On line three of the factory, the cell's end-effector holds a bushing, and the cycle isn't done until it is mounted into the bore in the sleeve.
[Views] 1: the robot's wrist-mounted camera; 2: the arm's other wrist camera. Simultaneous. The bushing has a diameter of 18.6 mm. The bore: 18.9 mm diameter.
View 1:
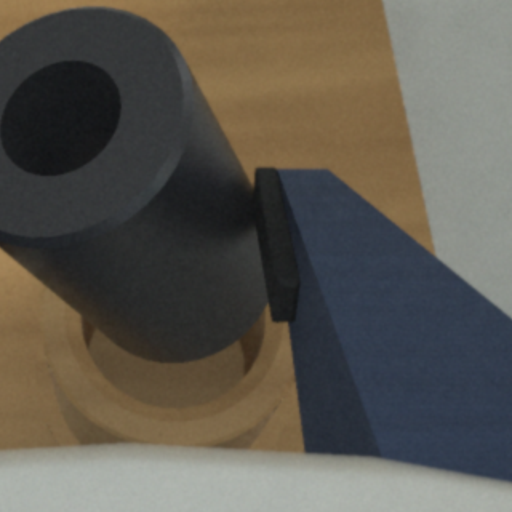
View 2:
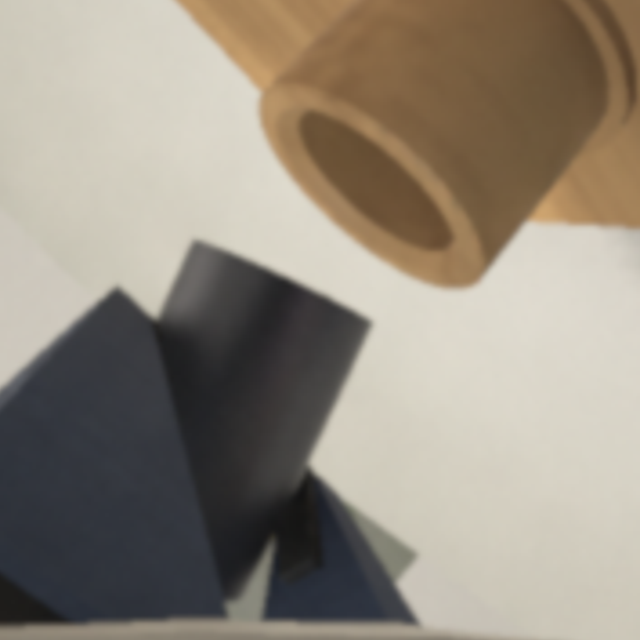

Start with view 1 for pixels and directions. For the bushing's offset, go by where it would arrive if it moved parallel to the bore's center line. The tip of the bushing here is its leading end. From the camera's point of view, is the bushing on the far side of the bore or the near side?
The far side
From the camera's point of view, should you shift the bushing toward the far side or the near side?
The near side
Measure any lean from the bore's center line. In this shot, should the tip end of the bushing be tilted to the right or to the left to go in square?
It should be tilted to the left.
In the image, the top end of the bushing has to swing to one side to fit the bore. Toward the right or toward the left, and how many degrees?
Toward the right, 19°
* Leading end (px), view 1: [178, 262]
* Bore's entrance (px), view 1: [173, 310]
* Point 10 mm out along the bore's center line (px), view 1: [179, 277]
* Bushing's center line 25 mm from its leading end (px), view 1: [79, 141]
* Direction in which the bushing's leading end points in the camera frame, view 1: [0.32, 0.45, 0.83]
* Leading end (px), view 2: [283, 281]
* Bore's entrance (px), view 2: [364, 193]
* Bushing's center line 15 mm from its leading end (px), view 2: [215, 428]
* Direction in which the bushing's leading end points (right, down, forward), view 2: [0.42, -0.91, -0.05]
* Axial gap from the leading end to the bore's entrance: 11 mm
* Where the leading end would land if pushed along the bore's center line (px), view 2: [359, 194]
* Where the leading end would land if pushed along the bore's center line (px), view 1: [172, 301]
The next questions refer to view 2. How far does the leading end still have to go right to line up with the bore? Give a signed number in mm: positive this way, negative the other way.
0
